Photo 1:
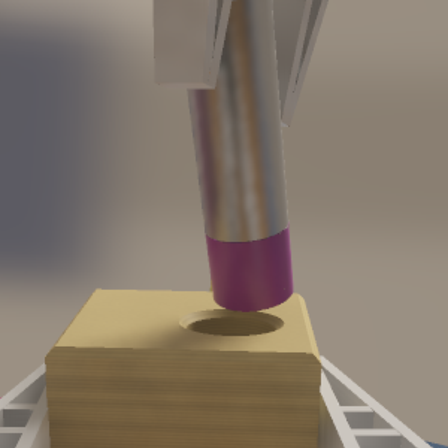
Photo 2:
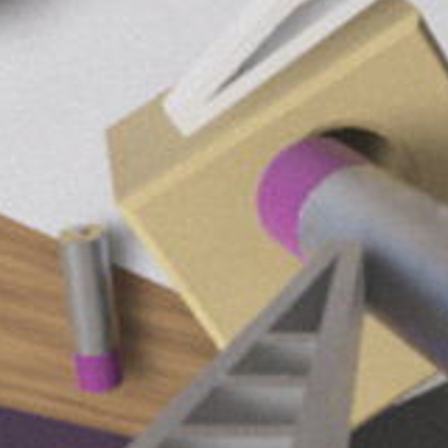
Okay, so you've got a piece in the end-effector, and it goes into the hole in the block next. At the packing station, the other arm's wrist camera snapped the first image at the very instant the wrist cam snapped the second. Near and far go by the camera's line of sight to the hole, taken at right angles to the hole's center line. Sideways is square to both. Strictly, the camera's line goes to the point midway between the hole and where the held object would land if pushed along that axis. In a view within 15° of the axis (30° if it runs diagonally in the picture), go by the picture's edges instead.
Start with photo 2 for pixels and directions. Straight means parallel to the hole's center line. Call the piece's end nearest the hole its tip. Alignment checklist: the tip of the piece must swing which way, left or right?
right

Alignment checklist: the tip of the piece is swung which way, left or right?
left

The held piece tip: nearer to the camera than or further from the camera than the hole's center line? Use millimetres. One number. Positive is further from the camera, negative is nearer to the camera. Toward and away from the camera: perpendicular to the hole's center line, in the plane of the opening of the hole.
-3.4
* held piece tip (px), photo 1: [253, 294]
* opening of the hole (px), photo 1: [231, 321]
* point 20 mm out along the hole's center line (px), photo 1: [234, 206]
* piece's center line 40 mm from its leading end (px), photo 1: [229, 61]
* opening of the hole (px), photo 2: [348, 190]
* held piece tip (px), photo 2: [310, 194]
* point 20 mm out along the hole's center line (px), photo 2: [380, 244]
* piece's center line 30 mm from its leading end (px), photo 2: [424, 272]
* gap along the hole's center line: 4.0 mm
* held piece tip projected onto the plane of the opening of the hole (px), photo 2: [305, 184]
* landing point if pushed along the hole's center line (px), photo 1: [252, 316]
